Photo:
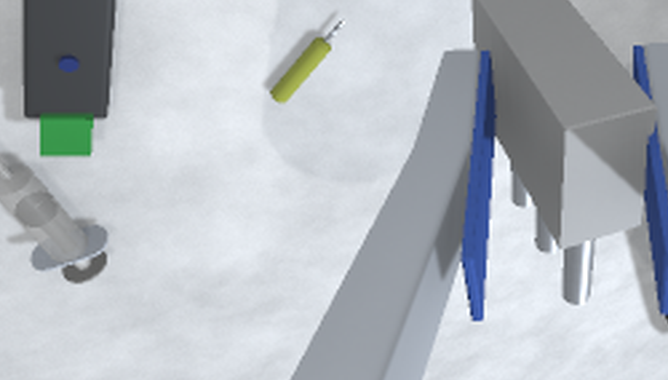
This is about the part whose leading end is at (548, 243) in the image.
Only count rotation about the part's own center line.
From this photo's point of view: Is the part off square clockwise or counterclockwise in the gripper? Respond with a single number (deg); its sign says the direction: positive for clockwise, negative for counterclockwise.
-22
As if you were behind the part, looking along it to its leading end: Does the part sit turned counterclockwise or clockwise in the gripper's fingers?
Counterclockwise
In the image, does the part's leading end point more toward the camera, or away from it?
Away
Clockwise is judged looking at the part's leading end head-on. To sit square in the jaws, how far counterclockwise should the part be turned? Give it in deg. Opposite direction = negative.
22
